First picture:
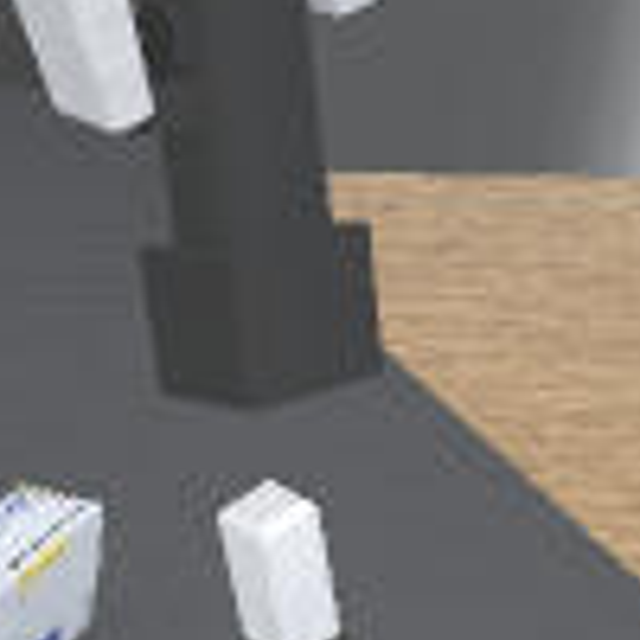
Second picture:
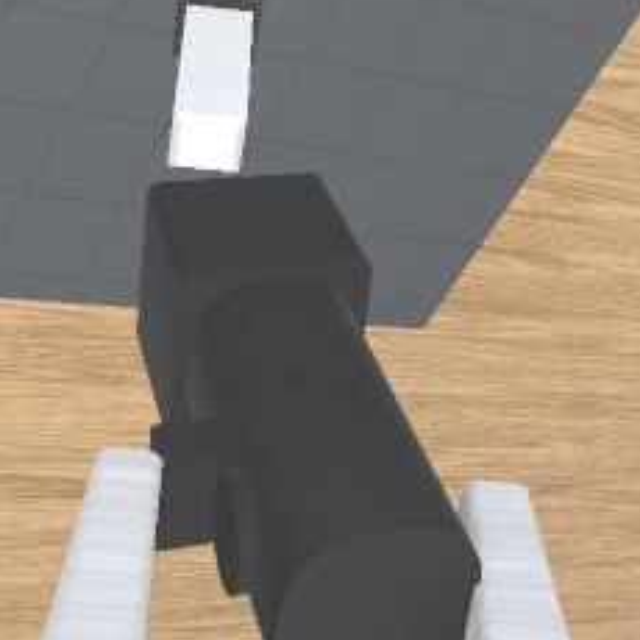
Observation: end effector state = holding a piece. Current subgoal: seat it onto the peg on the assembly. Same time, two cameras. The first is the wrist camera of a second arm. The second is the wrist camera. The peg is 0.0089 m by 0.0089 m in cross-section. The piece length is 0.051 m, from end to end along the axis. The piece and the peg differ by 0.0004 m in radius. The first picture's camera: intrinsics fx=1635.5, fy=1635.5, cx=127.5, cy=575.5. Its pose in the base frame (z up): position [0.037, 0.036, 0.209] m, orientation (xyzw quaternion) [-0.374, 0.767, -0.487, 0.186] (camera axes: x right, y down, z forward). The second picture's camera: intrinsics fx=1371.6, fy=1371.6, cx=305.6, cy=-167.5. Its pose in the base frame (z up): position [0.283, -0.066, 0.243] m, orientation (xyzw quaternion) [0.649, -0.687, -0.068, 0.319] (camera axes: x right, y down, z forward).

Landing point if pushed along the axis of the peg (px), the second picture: (235, 154)
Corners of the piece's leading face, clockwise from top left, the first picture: (154, 395), (285, 358), (389, 372), (252, 413)
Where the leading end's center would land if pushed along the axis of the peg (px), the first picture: (290, 491)
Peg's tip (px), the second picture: (206, 147)
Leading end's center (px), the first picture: (270, 384)
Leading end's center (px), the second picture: (229, 255)
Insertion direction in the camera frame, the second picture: [0.00, -0.50, 0.87]

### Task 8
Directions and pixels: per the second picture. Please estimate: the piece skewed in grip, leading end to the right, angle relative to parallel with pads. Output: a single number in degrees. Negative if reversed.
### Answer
-15
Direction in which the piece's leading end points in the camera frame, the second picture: [-0.28, -0.28, 0.92]

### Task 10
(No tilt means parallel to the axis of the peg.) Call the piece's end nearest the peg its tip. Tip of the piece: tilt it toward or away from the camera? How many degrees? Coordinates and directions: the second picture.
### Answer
Toward, 14°

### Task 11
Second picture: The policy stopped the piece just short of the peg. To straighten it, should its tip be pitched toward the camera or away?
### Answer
Its tip should be pitched toward the camera.
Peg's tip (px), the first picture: (265, 504)
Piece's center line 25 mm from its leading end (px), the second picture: (289, 402)
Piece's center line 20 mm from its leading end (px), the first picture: (249, 214)

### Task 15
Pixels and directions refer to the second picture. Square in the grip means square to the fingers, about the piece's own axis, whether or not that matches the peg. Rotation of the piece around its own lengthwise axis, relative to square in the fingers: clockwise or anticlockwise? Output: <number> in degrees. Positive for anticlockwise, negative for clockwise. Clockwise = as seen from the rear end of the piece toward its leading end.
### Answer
2
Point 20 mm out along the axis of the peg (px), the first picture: (237, 369)

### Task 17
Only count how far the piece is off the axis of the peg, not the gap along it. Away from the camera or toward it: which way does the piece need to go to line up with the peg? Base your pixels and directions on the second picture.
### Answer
toward

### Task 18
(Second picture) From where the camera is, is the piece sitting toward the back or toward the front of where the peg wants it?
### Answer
back
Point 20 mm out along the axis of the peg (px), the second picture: (194, 274)

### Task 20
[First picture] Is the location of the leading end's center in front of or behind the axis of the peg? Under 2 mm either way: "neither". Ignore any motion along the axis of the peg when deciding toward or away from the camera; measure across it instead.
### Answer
neither
